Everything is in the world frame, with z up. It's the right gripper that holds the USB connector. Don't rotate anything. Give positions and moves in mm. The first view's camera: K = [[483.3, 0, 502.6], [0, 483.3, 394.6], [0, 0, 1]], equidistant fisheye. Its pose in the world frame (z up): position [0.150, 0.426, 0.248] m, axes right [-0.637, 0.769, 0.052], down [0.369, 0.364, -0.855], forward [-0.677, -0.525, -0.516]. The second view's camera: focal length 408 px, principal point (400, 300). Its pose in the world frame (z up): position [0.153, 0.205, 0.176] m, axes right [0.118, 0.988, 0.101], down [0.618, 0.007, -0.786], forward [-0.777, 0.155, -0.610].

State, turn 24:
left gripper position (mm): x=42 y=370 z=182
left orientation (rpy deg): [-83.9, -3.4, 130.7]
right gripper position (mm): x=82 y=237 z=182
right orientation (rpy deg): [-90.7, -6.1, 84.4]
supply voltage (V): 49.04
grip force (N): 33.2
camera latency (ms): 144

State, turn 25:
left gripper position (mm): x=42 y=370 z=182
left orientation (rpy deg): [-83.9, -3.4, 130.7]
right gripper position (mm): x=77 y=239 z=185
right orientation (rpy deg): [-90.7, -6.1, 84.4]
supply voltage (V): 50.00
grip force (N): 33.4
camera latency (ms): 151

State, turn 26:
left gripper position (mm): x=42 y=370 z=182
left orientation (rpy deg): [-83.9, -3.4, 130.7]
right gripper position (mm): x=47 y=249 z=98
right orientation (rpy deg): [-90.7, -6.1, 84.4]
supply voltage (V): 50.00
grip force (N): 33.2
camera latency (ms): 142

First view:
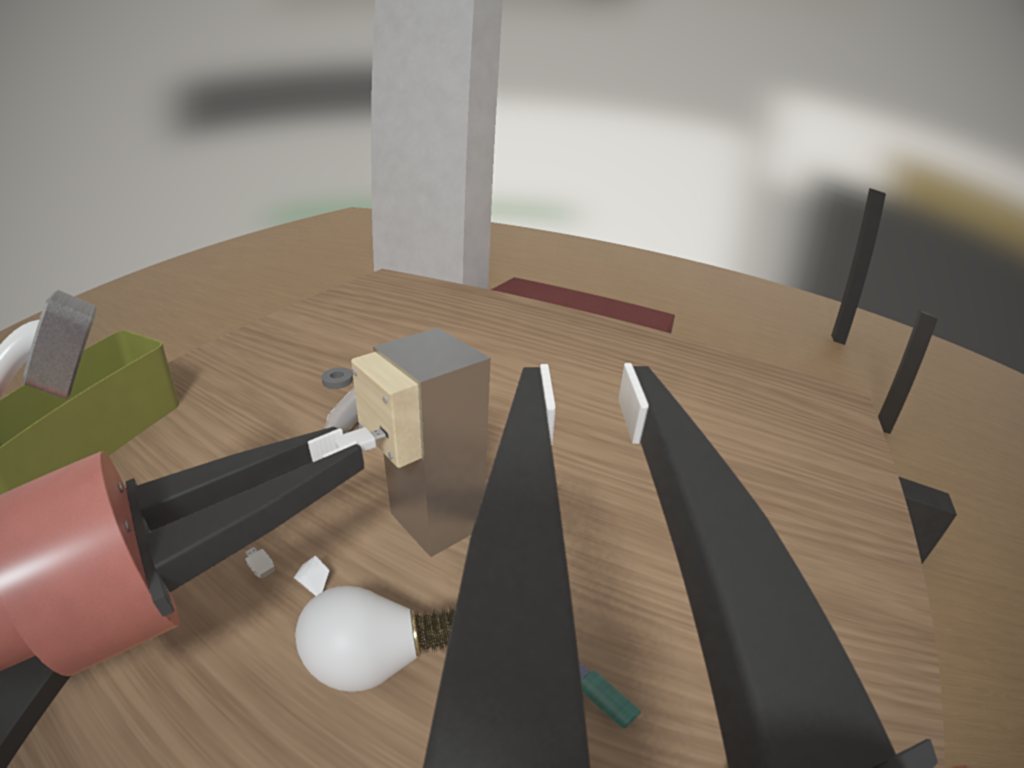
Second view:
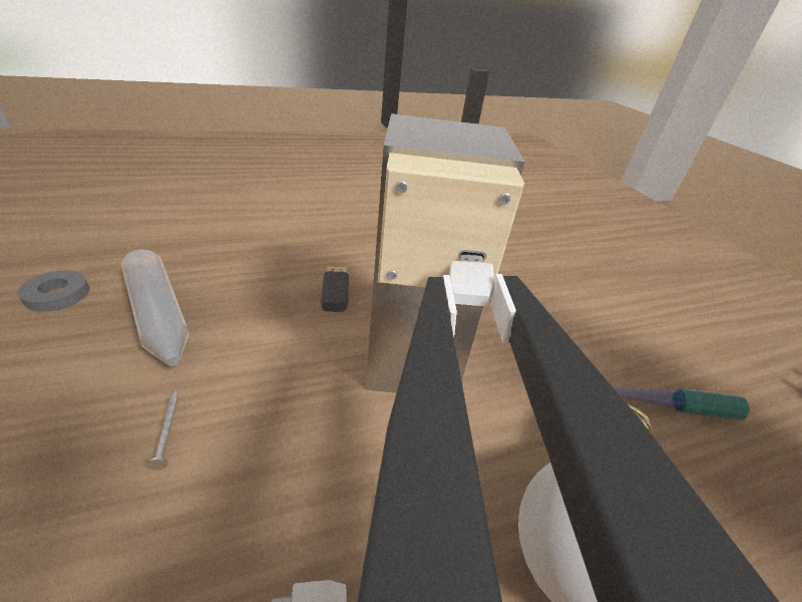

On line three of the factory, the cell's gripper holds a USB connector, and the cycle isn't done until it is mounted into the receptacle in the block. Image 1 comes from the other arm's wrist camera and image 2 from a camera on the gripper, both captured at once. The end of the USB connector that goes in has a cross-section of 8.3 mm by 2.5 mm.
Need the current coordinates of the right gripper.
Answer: x=47 y=249 z=98
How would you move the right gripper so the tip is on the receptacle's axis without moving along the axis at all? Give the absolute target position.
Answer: x=47 y=249 z=98
